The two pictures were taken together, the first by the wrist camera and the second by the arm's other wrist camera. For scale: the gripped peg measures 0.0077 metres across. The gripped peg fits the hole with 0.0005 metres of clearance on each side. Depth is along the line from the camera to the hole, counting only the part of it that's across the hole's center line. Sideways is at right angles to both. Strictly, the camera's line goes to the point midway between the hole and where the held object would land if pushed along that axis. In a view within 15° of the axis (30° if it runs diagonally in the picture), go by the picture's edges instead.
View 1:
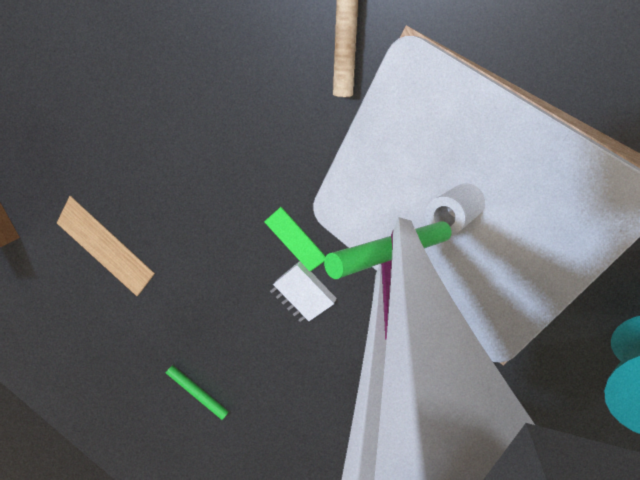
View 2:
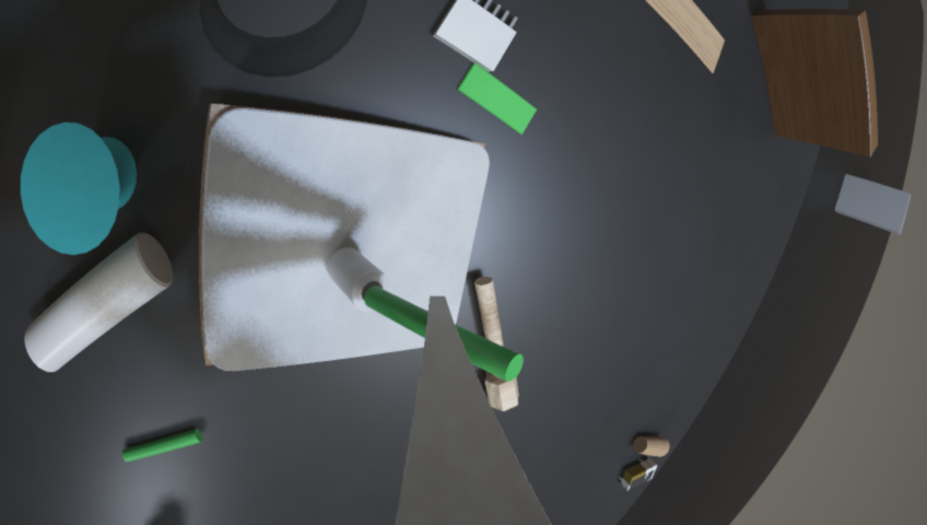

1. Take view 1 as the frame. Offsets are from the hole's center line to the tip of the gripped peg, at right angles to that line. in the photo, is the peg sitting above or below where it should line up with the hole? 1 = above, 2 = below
2
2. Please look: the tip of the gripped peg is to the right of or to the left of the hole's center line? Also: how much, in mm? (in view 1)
right, 2.2 mm
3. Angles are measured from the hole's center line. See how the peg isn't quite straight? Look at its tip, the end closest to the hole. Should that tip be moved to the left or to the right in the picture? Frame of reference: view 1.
Left
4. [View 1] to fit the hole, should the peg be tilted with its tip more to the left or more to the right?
left
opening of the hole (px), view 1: (444, 216)
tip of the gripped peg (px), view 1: (442, 231)
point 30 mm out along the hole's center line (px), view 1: (413, 239)
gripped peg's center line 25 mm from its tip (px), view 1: (400, 244)
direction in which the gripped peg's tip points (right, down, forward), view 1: [0.73, -0.19, 0.66]
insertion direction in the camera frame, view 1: [0.56, -0.29, 0.78]
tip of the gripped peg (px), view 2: (373, 296)
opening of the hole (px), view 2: (372, 292)
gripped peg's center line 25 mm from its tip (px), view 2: (425, 324)
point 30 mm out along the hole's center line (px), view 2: (414, 332)
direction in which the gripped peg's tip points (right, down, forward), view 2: [-0.76, -0.27, 0.60]
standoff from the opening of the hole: 7.6 mm
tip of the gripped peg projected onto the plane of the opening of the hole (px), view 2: (364, 287)
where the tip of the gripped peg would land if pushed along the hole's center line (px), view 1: (449, 226)
